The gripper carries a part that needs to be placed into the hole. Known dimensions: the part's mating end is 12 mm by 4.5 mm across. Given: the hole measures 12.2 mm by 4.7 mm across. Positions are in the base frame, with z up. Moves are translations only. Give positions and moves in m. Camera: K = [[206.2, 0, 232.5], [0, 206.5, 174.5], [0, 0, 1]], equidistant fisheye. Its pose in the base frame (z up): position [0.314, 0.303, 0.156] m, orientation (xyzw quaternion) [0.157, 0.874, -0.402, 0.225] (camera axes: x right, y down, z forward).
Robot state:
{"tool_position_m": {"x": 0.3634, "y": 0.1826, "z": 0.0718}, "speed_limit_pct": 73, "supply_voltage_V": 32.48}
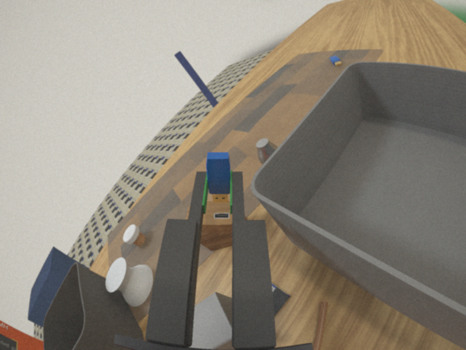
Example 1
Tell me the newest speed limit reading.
73%
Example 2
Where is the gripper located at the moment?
{"x": 0.3634, "y": 0.1826, "z": 0.0718}
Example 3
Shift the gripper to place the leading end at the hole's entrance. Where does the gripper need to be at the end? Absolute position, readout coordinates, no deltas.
{"x": 0.3736, "y": 0.1820, "z": 0.0549}
